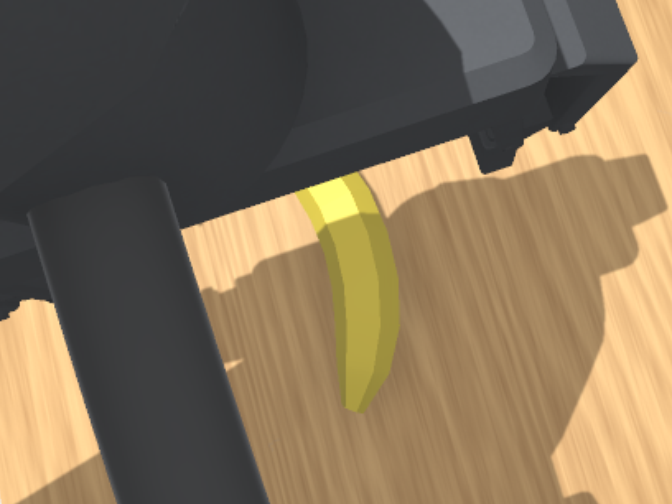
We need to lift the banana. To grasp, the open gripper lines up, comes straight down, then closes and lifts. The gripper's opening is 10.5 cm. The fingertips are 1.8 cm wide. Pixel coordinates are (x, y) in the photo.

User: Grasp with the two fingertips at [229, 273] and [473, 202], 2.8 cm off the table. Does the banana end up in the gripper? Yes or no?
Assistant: No
